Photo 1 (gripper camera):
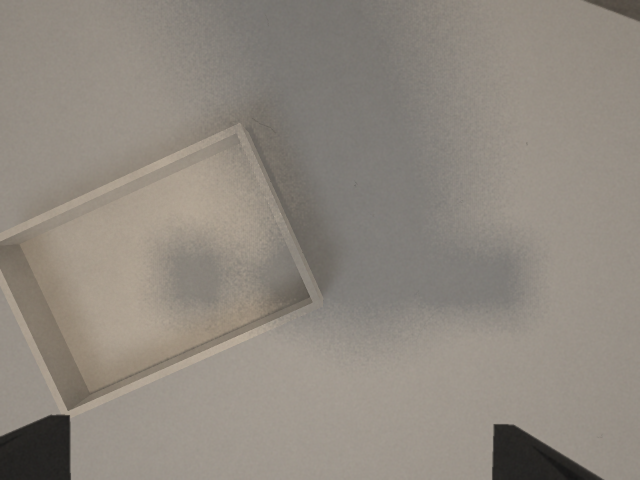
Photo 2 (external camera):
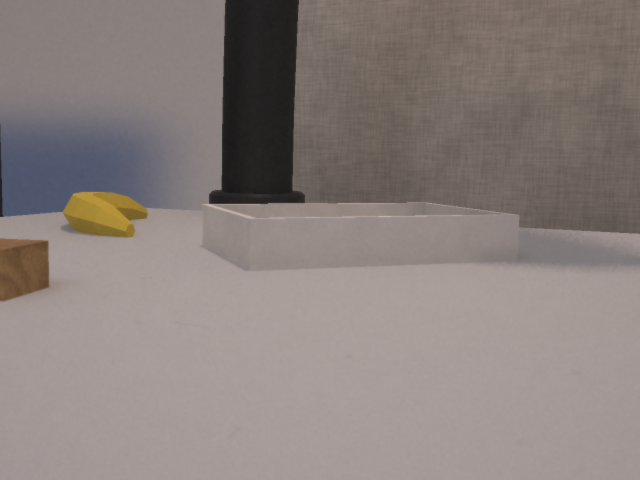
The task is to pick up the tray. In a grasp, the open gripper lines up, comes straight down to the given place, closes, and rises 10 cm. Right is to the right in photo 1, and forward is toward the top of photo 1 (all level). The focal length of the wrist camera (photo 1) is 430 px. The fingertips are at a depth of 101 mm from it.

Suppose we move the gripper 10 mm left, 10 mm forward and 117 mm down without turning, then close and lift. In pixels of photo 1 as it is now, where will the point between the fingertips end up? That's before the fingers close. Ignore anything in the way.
[285, 309]

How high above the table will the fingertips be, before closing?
33 mm

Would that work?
No

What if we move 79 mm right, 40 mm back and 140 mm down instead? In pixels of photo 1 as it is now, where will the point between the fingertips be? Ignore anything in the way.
[448, 390]

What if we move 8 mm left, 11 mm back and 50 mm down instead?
[271, 405]

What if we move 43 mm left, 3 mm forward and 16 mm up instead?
[55, 476]
